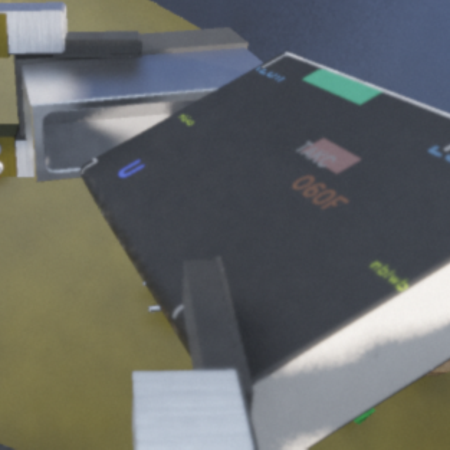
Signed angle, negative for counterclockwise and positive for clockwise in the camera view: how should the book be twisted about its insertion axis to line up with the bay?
24°

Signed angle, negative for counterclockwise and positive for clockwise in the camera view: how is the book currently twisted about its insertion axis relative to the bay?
-24°

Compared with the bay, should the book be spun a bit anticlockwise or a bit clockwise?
clockwise

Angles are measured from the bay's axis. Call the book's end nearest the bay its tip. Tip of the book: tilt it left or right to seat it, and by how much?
Right by 4°

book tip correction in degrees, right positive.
4

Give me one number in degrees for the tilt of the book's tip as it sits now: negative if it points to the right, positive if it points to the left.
+4°

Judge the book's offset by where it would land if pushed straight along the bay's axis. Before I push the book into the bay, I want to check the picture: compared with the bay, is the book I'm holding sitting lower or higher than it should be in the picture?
higher

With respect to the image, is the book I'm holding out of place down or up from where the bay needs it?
up

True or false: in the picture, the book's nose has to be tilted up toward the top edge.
True

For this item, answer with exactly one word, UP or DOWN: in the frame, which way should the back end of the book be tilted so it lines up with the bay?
DOWN

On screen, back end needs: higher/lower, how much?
Lower, 7°

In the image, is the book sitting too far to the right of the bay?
Yes

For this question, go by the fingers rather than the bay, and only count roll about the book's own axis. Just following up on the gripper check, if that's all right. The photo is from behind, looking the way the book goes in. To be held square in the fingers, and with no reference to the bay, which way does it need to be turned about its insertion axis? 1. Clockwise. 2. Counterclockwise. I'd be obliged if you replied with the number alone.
1

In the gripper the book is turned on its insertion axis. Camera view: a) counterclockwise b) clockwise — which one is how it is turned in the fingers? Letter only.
a

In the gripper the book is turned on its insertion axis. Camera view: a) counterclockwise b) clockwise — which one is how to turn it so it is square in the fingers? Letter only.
b
